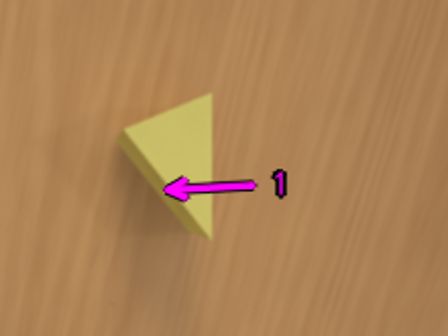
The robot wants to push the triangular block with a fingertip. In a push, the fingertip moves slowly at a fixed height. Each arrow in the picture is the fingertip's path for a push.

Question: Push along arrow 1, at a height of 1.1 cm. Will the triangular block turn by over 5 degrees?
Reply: Yes
